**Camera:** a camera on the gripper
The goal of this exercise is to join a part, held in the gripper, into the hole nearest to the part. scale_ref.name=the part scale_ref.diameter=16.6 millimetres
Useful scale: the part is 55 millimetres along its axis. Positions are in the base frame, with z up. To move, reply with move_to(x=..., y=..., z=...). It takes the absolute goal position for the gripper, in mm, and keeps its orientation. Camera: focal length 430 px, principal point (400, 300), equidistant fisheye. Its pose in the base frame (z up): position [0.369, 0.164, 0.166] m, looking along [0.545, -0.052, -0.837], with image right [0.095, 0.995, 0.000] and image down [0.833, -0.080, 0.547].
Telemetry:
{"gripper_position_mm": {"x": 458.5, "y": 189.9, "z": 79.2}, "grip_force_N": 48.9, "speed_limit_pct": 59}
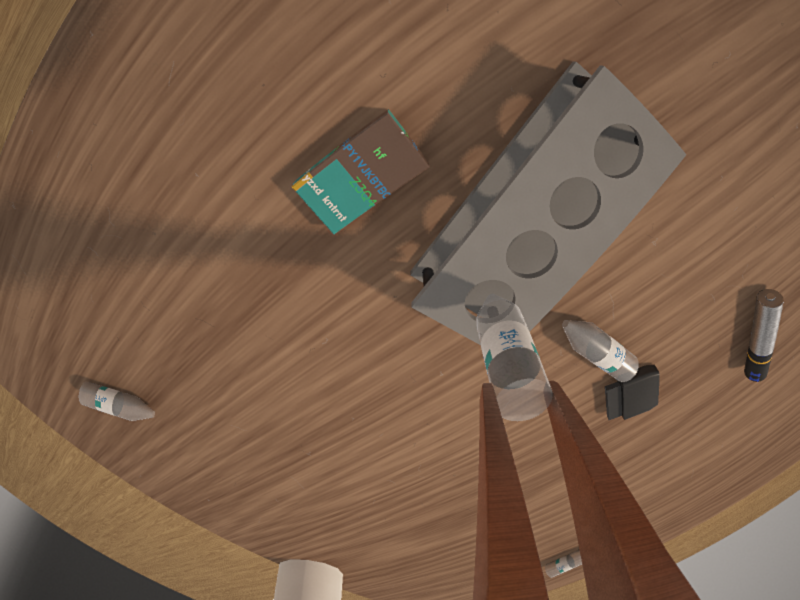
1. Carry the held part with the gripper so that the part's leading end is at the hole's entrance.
move_to(x=461.9, y=189.7, z=76.7)
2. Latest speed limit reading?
59%
